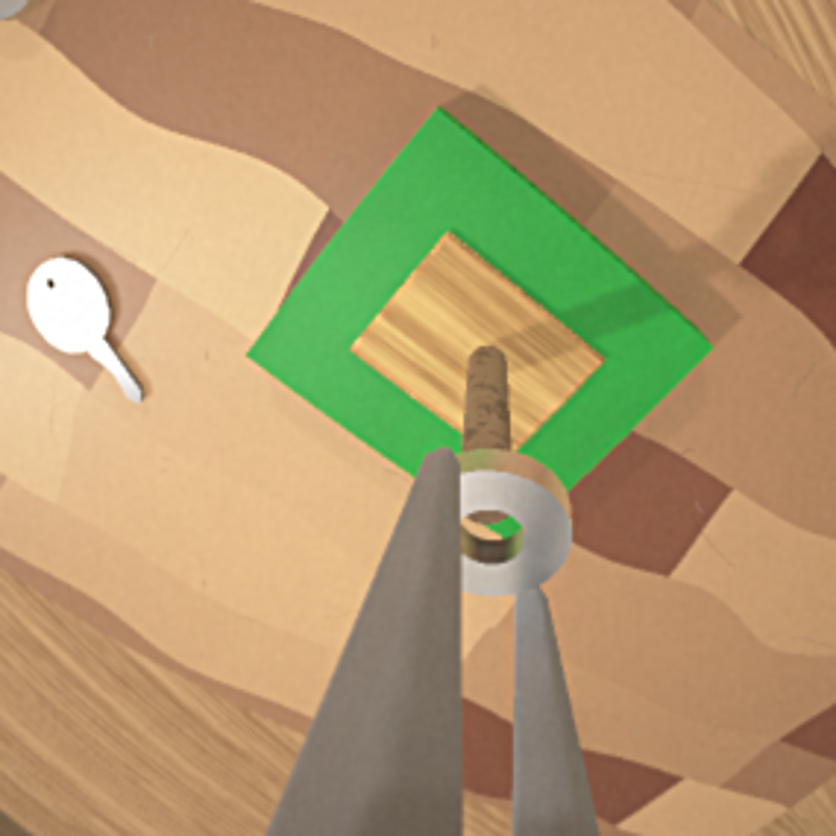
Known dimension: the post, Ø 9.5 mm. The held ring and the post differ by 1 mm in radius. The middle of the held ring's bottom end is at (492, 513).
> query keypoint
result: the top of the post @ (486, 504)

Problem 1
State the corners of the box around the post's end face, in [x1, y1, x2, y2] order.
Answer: [462, 485, 510, 523]
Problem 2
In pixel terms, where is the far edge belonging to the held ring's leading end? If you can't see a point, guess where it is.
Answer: (492, 570)
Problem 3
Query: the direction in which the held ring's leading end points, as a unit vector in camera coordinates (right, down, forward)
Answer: [0.06, -0.39, 0.92]
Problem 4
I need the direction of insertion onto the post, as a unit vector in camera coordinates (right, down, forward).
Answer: [0.00, -0.36, 0.93]
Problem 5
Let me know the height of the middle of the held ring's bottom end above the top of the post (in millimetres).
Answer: 1.0 mm
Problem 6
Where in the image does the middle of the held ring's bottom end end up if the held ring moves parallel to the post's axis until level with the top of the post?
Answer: (492, 509)
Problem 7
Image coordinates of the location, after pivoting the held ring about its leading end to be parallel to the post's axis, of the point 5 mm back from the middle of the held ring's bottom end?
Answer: (492, 531)
